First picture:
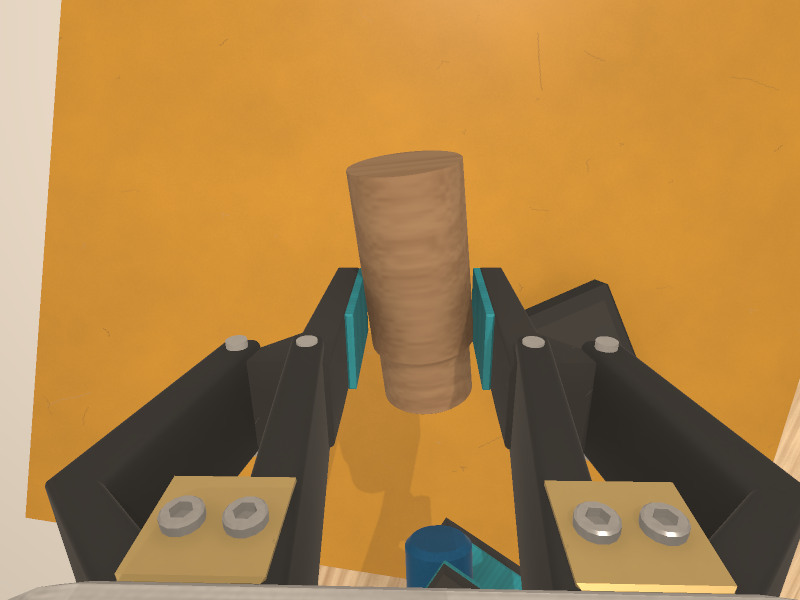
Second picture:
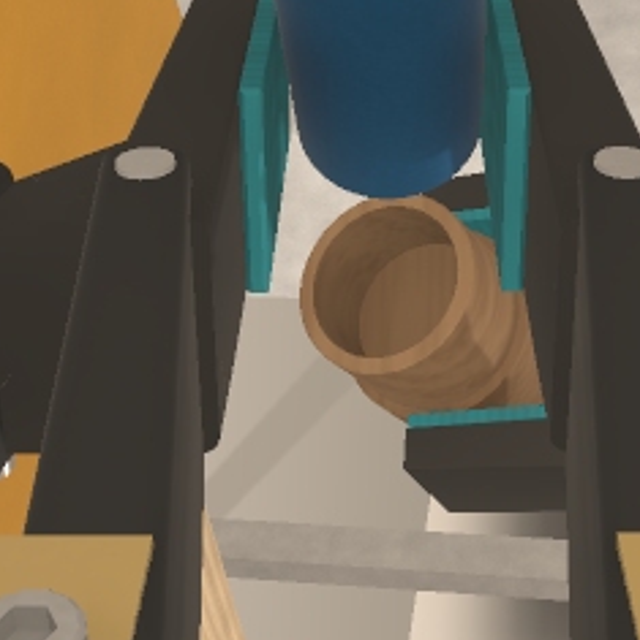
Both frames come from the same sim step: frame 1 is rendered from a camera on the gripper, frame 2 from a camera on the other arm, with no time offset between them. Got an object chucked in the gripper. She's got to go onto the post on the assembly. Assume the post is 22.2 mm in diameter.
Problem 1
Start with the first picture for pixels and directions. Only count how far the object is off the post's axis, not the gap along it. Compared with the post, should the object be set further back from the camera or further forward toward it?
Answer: Further forward
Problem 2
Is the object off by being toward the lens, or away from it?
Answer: Away from the lens, 2.9 mm.
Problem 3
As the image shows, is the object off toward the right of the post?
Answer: No
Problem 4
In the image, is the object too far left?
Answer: Yes
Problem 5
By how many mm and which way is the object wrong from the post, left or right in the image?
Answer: 1.5 mm left
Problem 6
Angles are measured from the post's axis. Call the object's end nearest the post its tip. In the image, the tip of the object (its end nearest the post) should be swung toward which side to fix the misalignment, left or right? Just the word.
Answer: left
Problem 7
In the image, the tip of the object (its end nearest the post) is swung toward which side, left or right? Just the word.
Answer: right
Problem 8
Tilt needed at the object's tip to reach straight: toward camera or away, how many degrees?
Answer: Toward, 22°
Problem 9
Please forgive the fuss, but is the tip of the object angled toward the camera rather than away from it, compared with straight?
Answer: No
